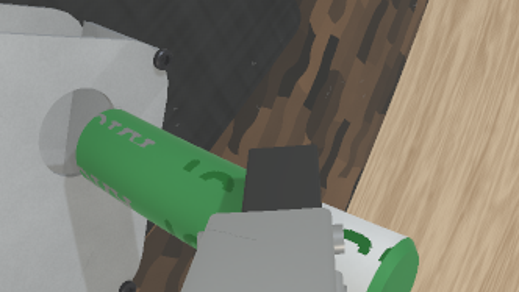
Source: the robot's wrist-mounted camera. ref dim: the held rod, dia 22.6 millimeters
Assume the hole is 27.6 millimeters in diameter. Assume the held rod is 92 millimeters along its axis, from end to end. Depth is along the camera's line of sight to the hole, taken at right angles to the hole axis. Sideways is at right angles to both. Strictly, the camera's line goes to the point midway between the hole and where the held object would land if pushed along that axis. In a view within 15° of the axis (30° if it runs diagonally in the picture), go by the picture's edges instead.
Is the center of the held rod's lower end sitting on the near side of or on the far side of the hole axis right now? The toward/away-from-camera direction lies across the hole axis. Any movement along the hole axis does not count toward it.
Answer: far side
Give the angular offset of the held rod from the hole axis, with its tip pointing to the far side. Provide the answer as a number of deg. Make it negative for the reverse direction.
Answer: 0.0
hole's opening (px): (79, 133)
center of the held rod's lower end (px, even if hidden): (104, 144)
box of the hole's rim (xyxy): [38, 88, 116, 176]
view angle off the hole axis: 40.5°
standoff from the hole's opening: 8.0 mm
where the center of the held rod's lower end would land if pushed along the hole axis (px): (88, 134)
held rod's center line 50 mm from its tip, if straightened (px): (234, 218)
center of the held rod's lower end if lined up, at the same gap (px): (94, 143)
